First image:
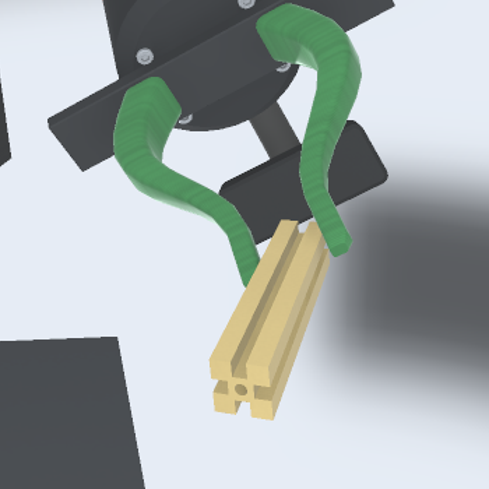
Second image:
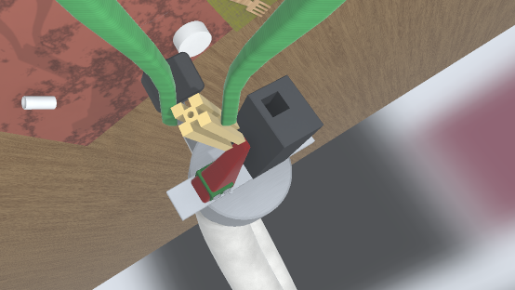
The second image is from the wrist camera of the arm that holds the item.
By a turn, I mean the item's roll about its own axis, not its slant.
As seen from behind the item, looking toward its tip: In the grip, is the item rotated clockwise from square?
no
